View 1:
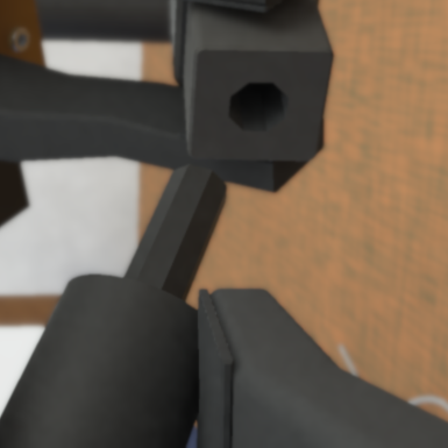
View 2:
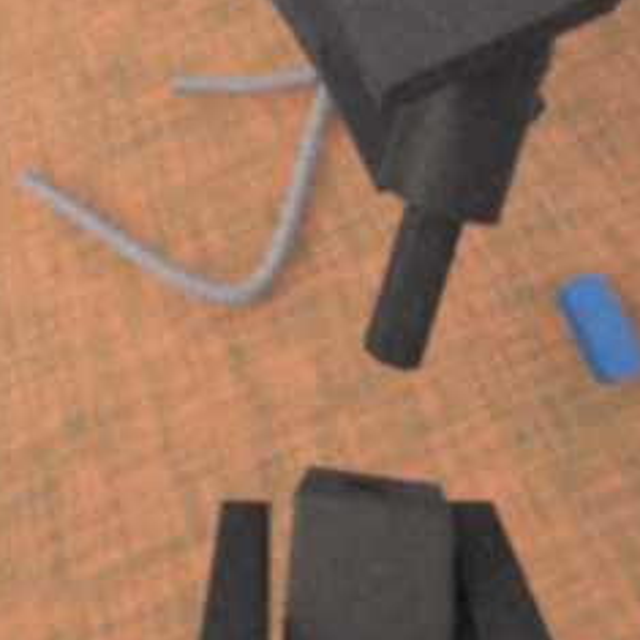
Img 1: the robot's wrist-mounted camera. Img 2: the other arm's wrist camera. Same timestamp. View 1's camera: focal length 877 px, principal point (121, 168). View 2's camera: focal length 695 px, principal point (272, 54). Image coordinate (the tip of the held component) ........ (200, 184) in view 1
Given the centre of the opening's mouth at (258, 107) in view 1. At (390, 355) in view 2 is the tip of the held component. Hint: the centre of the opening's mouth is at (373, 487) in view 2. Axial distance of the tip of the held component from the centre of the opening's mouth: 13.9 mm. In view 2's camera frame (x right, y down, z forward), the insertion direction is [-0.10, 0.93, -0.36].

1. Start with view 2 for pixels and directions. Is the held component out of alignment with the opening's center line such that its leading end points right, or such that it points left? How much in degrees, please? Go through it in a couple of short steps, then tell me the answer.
Leading end at (390, 355)
20 mm back along its center line: (444, 179)
If it were straight, that would be at (397, 172)
The difference has a component of 44.3 px right
At about 9.02 px/mm, that's 44.3 / 9.02 = 4.9 mm
Its back end leans asin(4.9 / 20) = 14° that way, so its leading end points left
Answer: left, 14°
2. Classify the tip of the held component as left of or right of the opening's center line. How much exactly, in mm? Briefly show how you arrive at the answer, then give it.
Leading end at (390, 355), opening at (373, 487)
Gap along the axis ≈ 13.9 mm
Pushed straight in, it lands at (385, 504)
Its miss has a component of 12.8 px right
Scale that way ≈ 9.58 px/mm
Offset = 12.8 / 9.58 = 1.3 mm
Answer: right, 1.3 mm
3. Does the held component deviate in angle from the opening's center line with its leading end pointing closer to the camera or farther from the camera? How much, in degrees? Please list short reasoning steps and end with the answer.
If it were straight, the held component would be seen about 89° from end-on
It's seen about 69° from end-on
Its back end leans 89 - 69 = 20° closer to the camera, so its leading end points farther from the camera
Answer: farther, 20°
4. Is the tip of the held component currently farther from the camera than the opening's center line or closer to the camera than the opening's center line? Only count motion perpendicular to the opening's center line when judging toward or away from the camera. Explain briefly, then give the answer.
View 2: leading end at (390, 355), opening at (373, 487)
View 1: leading end at (200, 184), opening at (258, 107)
Let g be the gap along the axis, d the offset away from view 2's camera, and s the offset to the right in view 2
s ≈ 1.3 mm
In view 2 it looks 12.4 mm out along the axis: 0.99 g + 0.17 d = 12.4
In view 1 it looks -7.6 mm across the axis (right is positive): 0.97 d - 0.26 s = -7.6
Solving: g = 13.8 mm, d = -7.5 mm
Answer: closer
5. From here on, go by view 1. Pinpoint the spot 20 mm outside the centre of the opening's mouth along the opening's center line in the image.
(277, 213)
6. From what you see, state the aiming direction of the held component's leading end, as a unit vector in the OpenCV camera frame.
[0.37, -0.73, 0.57]
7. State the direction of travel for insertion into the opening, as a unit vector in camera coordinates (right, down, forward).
[0.03, -0.60, 0.80]
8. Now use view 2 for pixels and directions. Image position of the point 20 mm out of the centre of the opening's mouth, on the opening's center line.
(381, 298)
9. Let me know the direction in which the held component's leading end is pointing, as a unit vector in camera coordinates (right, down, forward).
[-0.28, 0.96, 0.03]
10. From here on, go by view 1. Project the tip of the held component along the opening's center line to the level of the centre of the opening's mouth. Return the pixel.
(195, 114)
